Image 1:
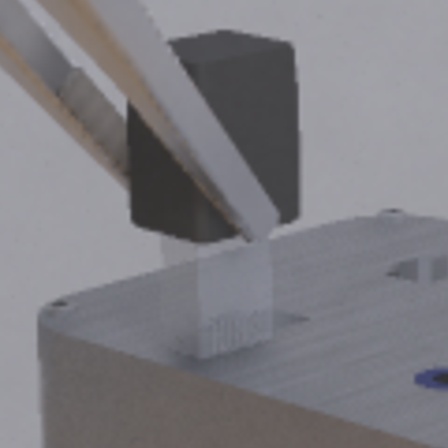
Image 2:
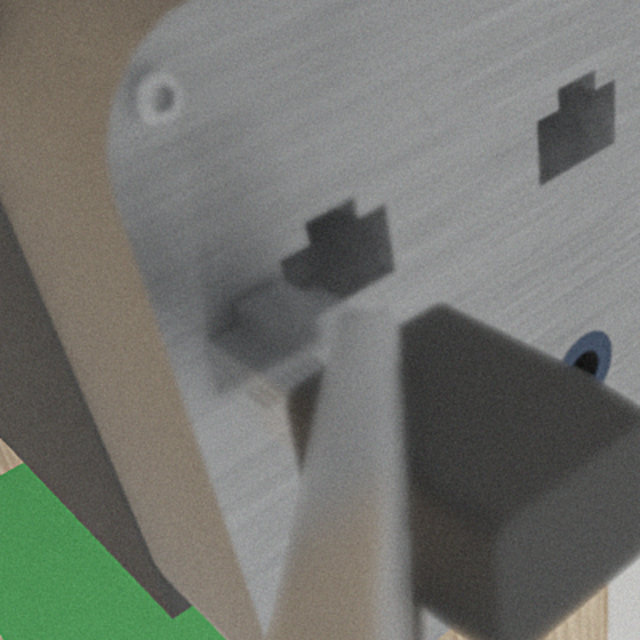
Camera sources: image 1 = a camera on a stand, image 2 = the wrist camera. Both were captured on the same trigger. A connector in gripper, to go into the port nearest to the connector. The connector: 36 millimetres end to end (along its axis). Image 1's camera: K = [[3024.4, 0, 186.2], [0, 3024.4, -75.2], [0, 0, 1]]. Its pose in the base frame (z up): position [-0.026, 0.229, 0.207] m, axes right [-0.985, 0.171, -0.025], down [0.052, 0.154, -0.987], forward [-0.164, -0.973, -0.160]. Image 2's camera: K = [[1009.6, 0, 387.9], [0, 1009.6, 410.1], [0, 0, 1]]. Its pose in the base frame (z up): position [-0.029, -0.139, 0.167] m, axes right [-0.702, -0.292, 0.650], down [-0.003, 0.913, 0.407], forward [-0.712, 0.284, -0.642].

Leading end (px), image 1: (218, 344)
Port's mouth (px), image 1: (254, 323)
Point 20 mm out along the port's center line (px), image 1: (251, 165)
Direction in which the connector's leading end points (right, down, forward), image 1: [0.02, 0.99, 0.16]
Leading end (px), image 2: (269, 342)
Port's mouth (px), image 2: (340, 266)
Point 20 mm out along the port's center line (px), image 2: (496, 345)
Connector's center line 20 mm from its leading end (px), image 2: (417, 436)
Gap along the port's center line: 0.2 mm
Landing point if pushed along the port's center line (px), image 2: (268, 342)
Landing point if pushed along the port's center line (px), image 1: (218, 345)
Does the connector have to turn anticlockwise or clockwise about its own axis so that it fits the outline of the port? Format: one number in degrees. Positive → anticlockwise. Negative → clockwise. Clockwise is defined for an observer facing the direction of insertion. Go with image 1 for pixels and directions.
2.2
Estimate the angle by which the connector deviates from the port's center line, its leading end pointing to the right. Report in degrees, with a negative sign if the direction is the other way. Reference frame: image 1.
0.0
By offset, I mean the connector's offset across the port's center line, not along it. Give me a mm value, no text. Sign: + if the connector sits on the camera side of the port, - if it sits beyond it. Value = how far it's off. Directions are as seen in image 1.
8.8
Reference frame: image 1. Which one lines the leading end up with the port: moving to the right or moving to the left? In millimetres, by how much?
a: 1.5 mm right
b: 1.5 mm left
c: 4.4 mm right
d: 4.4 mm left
c
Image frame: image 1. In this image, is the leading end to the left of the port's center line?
Yes
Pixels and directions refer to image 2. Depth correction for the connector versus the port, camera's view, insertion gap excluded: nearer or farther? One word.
farther
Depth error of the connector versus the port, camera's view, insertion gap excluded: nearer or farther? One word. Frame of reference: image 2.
nearer
